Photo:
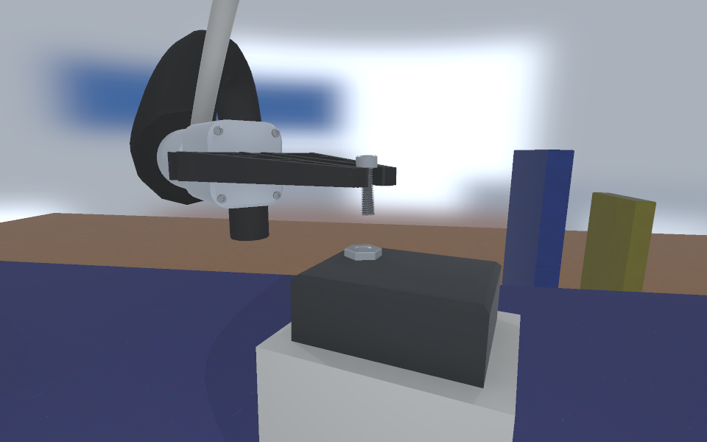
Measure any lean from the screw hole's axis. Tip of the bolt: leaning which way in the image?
Right
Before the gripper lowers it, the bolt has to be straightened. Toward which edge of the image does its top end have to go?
Right
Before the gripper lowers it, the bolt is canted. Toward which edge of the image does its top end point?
Left
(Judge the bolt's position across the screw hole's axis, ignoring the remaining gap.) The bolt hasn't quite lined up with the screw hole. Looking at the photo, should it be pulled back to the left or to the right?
It should be pulled back to the left.
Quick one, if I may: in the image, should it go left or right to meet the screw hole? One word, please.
left
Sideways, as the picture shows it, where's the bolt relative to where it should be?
Too far right
